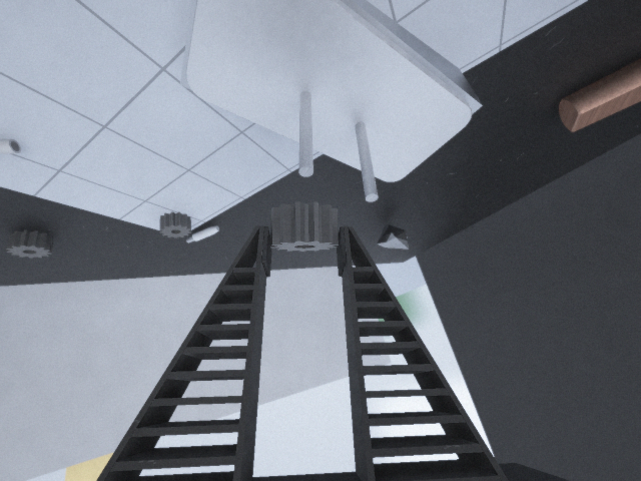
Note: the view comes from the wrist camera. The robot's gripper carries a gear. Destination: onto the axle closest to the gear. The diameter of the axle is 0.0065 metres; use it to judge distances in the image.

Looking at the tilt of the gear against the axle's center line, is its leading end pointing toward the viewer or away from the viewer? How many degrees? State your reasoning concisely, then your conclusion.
If it were straight, the gear would be seen about 54° from end-on
It's seen about 74° from end-on
Its rear end leans 74 - 54 = 20° away from the viewer, so its leading end points toward the viewer
=> toward, 20°
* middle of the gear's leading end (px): [304, 212]
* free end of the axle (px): [306, 171]
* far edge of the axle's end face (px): [306, 177]
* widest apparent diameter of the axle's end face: 14 px
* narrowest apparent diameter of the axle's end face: 10 px
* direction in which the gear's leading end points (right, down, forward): [-0.02, -0.99, 0.17]
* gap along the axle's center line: 22.0 mm
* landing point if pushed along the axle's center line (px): [304, 172]
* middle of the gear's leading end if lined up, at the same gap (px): [306, 211]
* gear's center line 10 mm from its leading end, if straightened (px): [304, 232]
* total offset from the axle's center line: 0.8 mm
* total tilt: 20°
